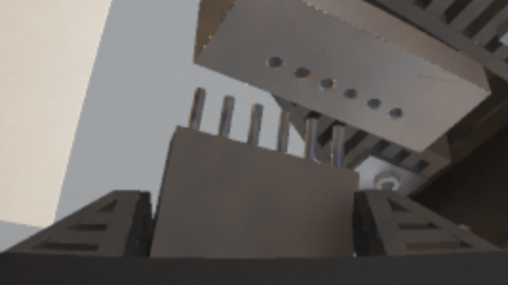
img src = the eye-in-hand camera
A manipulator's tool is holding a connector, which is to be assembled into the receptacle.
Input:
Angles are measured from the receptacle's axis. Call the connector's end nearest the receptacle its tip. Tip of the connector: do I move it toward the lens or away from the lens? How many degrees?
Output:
Away from the lens, 9°
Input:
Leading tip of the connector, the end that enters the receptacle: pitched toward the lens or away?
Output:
Toward the lens
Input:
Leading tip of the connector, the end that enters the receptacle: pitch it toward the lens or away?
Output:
Away
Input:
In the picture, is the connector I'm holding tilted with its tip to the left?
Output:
No
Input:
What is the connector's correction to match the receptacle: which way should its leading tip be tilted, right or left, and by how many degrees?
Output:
Left, 7 degrees
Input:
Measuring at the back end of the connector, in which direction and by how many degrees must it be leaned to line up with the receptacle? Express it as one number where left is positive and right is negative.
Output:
-7°
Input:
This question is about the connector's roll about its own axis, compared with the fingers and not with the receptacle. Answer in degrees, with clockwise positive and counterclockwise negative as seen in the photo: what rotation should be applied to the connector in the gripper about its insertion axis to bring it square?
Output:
-17°
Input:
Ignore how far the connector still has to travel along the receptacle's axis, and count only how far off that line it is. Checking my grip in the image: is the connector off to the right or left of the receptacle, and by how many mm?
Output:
Left, 12 mm
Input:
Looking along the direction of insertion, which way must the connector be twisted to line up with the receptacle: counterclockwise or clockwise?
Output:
clockwise
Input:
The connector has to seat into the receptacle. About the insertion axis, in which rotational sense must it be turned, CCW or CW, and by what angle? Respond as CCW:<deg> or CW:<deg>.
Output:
CW:11
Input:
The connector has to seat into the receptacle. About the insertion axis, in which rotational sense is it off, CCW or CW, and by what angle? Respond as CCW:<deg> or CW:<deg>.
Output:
CCW:11
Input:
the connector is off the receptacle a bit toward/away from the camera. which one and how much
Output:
away, 2 mm
